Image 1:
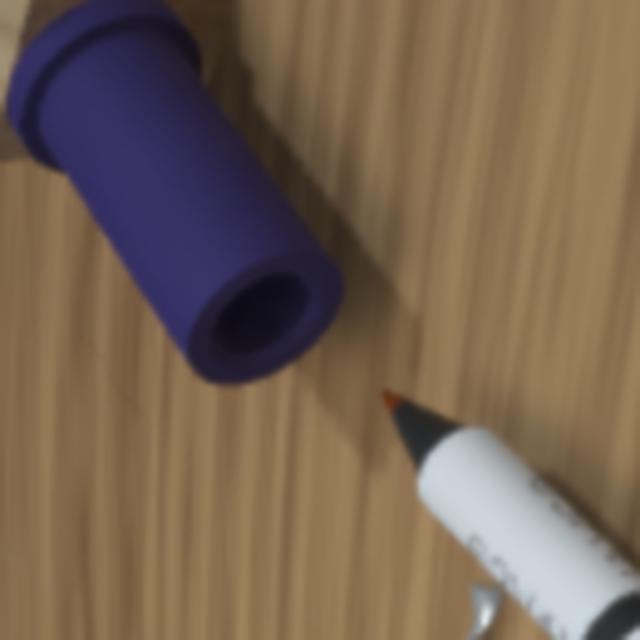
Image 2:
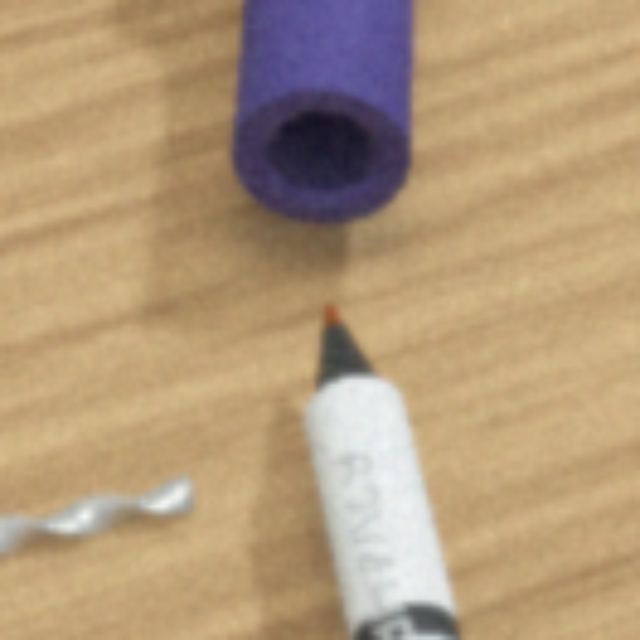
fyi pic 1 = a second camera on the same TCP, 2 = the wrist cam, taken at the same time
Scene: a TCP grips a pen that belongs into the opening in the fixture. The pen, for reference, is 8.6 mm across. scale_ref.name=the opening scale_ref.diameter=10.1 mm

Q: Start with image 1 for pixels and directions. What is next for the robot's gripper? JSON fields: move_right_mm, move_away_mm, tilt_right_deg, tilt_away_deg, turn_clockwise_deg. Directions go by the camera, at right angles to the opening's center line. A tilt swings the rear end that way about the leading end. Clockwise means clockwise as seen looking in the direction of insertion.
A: {"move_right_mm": -5.0, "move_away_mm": -3.2, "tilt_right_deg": -6, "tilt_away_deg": 10, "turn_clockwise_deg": 0}
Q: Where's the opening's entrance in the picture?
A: (266, 320)
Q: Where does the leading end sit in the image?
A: (385, 393)
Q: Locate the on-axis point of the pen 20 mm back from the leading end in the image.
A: (502, 511)
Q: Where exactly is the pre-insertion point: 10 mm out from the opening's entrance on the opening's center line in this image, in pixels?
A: (314, 389)
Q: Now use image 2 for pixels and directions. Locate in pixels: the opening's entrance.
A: (321, 159)
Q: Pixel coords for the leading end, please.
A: (329, 307)
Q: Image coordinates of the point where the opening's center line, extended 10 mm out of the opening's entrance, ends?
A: (317, 237)
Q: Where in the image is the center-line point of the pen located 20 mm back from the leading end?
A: (367, 471)
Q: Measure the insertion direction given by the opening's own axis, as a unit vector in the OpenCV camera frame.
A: [0.00, -0.81, 0.58]
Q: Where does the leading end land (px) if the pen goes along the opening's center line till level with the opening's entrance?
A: (333, 206)
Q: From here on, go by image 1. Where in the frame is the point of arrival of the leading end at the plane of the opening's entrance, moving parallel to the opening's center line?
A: (321, 305)
